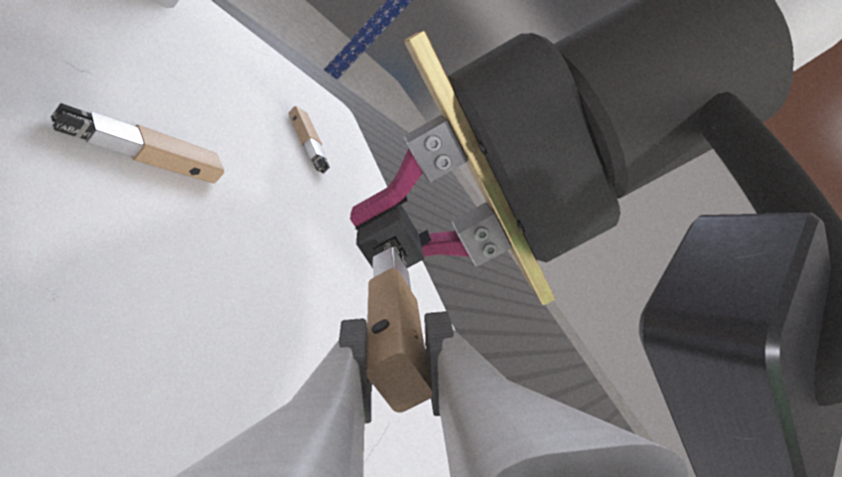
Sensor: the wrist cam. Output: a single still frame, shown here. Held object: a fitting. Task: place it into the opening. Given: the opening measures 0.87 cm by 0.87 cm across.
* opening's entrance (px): (390, 251)
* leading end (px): (390, 251)
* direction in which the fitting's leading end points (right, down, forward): [-0.10, -0.40, 0.91]
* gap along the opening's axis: 0 mm
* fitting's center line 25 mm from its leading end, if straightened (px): (392, 285)
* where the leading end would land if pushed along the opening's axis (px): (390, 251)
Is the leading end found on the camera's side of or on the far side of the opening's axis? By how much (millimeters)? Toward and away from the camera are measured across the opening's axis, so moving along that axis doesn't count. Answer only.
0 mm
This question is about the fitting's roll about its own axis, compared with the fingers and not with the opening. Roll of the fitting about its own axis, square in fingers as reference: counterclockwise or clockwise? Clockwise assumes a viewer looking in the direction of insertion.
counterclockwise
